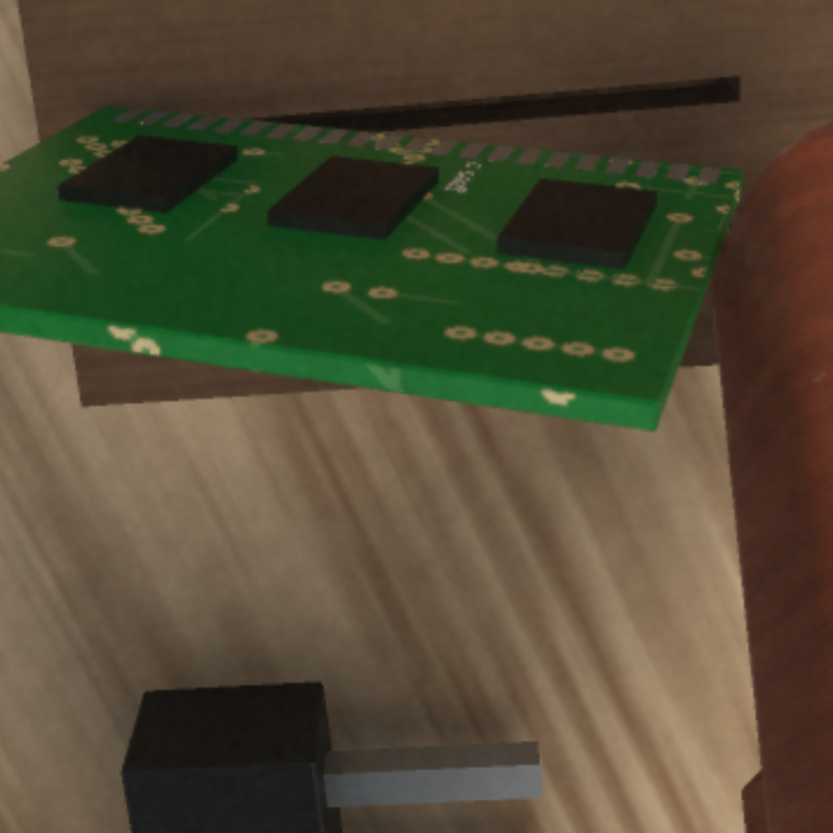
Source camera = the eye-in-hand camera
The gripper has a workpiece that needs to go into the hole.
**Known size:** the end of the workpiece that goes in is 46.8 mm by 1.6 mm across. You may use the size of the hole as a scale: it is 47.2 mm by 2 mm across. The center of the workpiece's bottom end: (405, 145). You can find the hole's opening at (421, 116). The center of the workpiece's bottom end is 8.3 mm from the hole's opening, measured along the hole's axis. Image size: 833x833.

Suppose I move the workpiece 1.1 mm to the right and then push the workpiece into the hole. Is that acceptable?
Not yet. Tilt the workpiece's rear end 15° to the right, pivoting on its leading end. Twist it 7° anticlockwise, as seen from its rear end. Then make that move, and push it straight in.
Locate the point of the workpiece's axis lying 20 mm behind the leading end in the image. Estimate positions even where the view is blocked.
(315, 231)
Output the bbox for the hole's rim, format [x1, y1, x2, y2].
[116, 76, 739, 154]
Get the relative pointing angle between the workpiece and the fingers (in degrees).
48
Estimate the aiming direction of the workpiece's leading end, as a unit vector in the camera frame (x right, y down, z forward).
[0.35, -0.31, 0.88]
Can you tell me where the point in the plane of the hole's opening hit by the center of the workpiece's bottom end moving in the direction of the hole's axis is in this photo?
(407, 116)
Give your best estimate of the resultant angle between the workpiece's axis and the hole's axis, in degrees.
15
